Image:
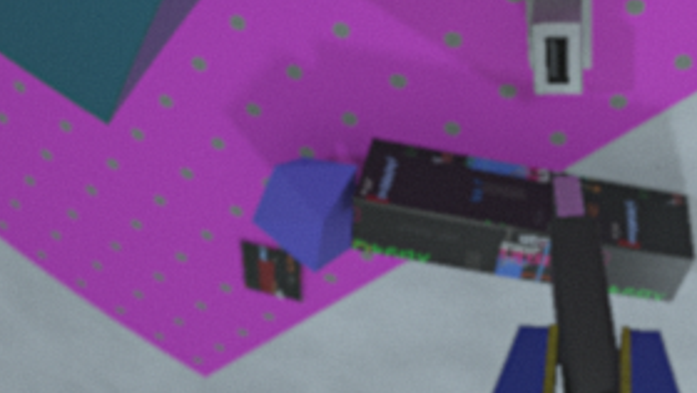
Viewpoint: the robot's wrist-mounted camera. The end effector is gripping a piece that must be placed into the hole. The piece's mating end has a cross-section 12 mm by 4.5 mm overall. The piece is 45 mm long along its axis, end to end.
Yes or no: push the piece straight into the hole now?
No. Tilt the piece's tail end 7 degrees to the left, pivoting on its tip. Move the piece 3 mm to the left and 8 mm toward the viewer. Then guide it straight in.
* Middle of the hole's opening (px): (557, 61)
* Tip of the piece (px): (565, 197)
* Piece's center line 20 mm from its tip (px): (577, 283)
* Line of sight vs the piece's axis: 47 degrees
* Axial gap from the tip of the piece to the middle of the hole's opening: 33 mm
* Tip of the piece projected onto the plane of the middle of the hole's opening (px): (570, 91)
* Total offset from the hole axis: 9 mm
